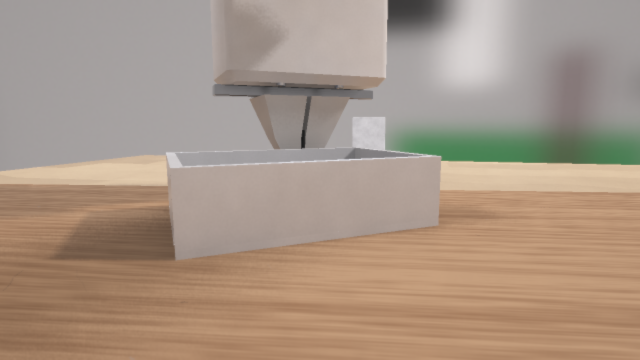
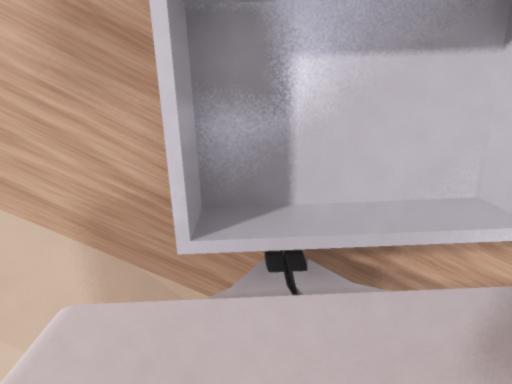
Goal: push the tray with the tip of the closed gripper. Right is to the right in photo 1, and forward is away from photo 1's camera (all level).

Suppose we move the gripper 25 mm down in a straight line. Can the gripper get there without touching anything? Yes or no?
No
